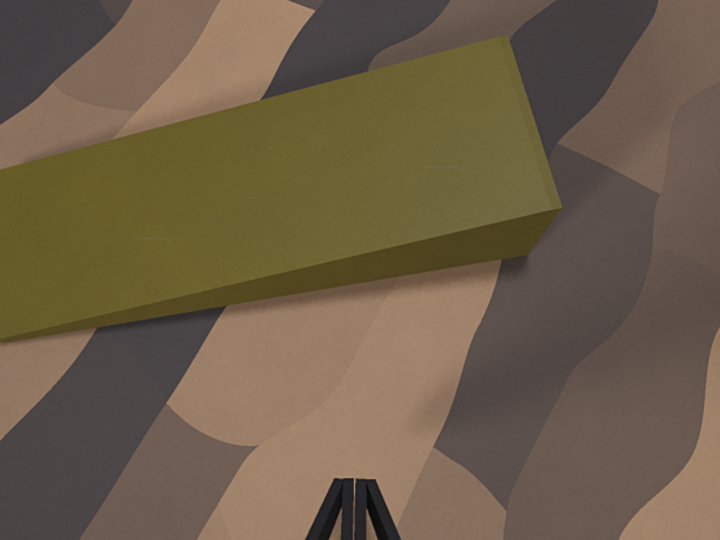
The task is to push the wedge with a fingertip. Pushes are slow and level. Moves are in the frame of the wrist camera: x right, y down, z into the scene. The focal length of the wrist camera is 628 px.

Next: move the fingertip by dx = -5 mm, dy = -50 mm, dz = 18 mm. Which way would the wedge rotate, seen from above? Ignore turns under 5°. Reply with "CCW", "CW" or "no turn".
no turn

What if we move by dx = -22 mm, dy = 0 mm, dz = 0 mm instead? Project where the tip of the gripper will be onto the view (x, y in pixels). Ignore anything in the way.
(232, 489)

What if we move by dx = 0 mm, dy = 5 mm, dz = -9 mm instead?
(354, 539)
